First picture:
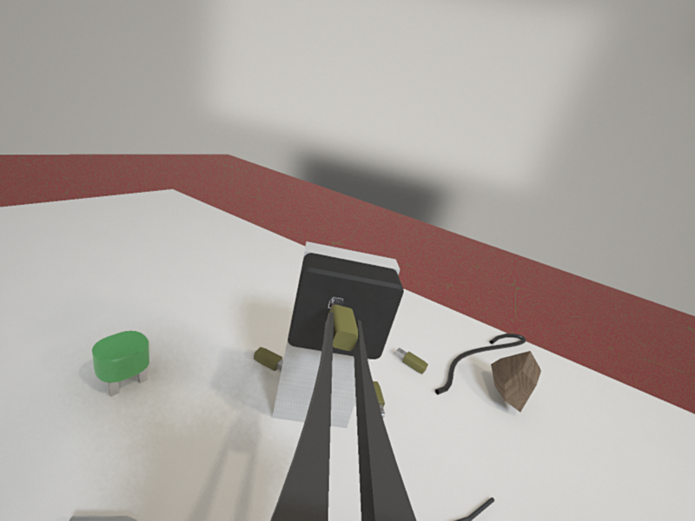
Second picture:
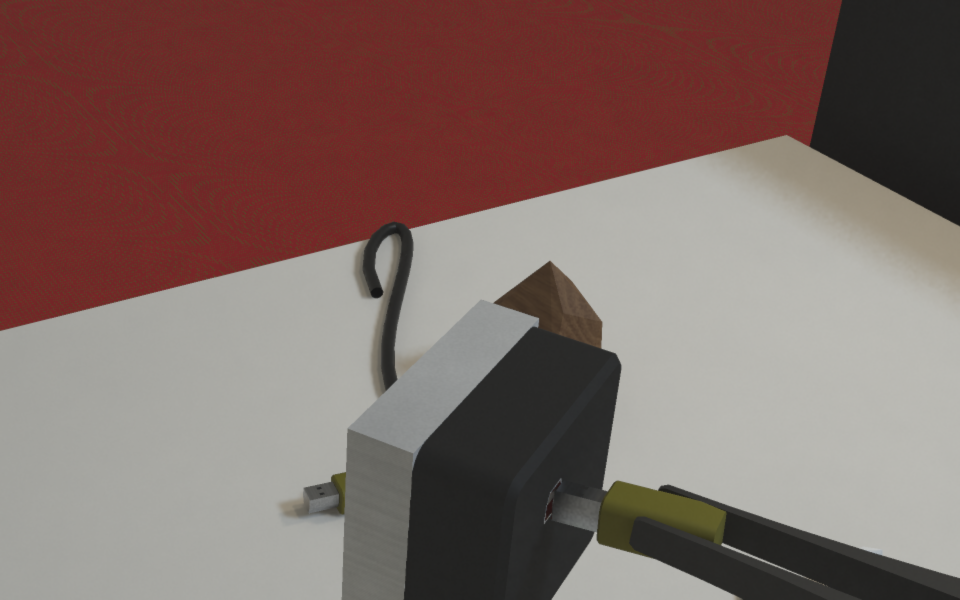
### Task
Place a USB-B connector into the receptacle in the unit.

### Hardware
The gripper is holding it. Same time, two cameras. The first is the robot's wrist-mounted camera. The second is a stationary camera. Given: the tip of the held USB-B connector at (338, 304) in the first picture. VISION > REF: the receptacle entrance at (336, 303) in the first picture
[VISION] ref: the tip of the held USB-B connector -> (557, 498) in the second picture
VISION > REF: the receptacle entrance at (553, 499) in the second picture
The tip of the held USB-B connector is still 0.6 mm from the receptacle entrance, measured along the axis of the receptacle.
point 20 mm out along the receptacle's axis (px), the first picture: (336, 322)
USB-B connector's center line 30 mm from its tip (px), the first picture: (343, 331)
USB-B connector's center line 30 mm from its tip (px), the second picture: (681, 531)
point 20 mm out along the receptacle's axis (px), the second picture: (632, 529)
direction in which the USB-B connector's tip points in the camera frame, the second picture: [-0.92, -0.20, 0.34]
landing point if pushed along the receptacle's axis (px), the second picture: (555, 497)
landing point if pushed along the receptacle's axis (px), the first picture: (338, 304)

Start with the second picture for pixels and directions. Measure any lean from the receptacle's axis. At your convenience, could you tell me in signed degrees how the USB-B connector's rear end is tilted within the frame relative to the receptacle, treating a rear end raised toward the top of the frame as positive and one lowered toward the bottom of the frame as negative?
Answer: +6°

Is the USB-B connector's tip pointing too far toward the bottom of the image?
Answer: Yes

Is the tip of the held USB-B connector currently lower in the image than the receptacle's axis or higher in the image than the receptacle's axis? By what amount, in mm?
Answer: higher, 0.5 mm

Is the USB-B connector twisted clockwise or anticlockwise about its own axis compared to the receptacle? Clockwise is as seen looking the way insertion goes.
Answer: clockwise

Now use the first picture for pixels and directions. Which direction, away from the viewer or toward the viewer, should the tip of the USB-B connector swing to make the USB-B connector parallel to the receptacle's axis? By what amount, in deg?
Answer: toward, 3°

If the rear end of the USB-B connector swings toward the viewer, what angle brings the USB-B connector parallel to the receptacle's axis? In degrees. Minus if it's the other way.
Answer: -3
